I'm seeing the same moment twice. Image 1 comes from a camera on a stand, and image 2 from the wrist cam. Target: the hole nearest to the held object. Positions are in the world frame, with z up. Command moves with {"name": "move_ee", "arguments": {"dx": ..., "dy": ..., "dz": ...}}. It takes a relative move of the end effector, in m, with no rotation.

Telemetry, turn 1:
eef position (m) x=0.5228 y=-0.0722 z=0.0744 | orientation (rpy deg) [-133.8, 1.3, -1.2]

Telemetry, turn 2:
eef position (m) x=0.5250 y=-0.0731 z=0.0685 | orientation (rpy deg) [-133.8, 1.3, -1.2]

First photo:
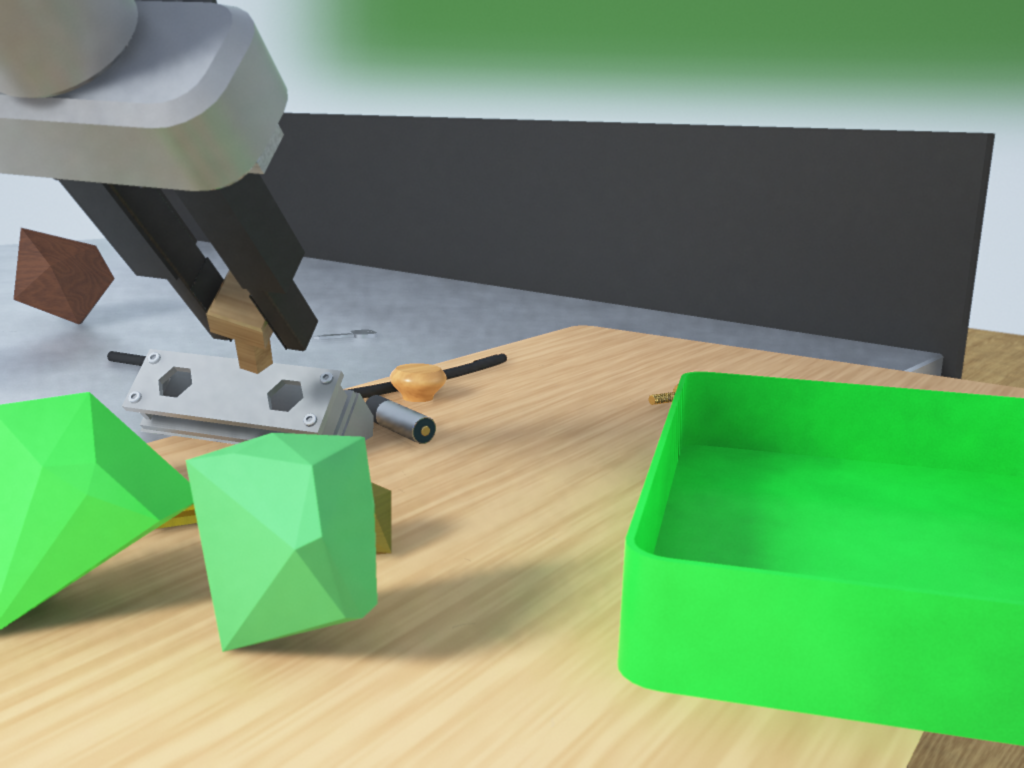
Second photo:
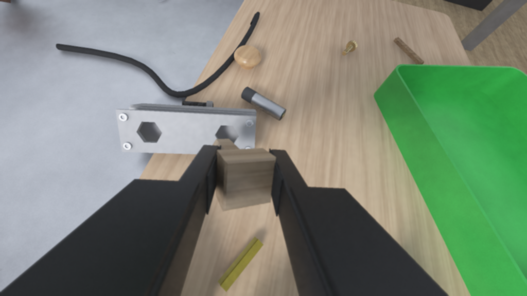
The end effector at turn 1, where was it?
x=0.5228 y=-0.0722 z=0.0744

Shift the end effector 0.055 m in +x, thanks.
{"name": "move_ee", "arguments": {"dx": 0.0550, "dy": 0.0000, "dz": 0.0000}}
